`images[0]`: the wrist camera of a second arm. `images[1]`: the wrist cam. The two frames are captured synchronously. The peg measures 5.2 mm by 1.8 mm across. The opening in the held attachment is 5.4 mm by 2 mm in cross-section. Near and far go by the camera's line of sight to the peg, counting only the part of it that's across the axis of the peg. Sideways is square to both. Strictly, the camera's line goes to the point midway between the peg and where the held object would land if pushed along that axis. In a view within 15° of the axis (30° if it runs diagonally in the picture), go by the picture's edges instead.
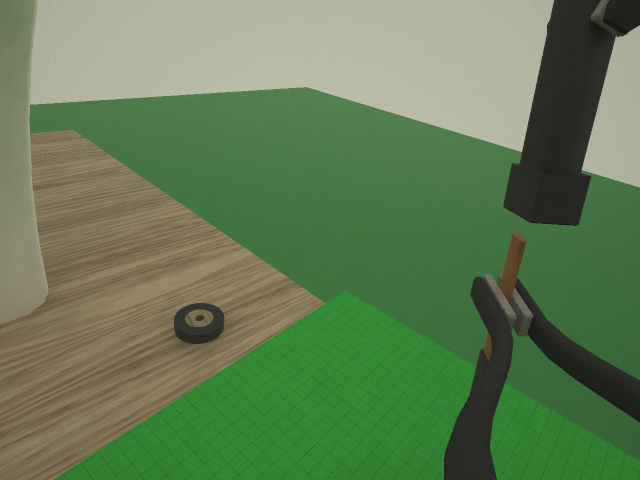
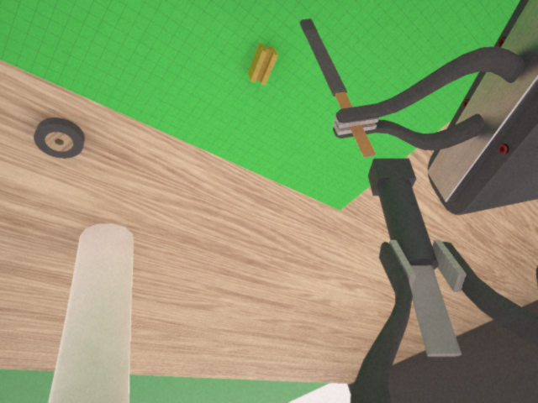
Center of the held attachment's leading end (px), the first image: (538, 216)
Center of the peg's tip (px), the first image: (519, 236)
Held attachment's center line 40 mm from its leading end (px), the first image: (585, 11)
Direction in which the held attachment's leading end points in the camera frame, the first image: [-0.07, 0.95, 0.31]
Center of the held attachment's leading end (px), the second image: (387, 167)
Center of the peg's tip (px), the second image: (369, 155)
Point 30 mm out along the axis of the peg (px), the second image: (399, 218)
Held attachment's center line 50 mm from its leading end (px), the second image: (424, 288)
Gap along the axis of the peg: 7.5 mm
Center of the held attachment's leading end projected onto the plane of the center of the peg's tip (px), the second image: (380, 152)
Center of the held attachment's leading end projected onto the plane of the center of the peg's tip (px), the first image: (529, 246)
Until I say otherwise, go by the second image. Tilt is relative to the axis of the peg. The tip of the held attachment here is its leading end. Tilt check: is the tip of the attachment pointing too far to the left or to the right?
right
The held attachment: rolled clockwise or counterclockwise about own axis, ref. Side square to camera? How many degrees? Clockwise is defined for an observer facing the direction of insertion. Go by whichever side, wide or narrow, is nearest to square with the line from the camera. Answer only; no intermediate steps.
Clockwise, 25.1 degrees
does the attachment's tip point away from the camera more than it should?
yes
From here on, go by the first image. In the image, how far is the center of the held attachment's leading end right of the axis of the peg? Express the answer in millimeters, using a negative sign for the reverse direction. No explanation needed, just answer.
+2.6
